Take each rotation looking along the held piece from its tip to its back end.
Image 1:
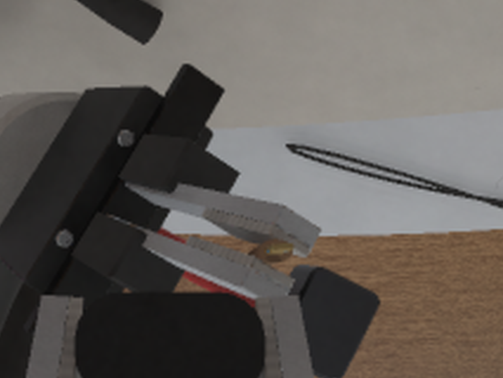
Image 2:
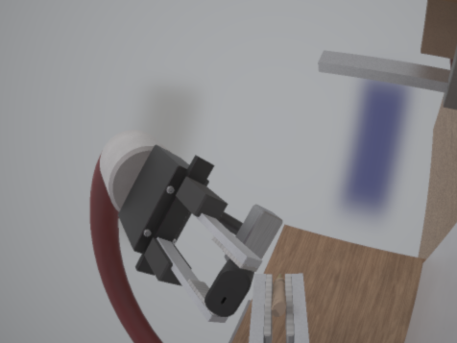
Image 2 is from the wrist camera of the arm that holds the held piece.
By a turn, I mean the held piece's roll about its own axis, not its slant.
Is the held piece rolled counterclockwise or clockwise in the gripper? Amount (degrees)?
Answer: counterclockwise, 29°

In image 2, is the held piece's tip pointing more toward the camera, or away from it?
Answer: away

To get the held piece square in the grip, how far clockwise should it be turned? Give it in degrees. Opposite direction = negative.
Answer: 29

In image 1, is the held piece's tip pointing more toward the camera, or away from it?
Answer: toward
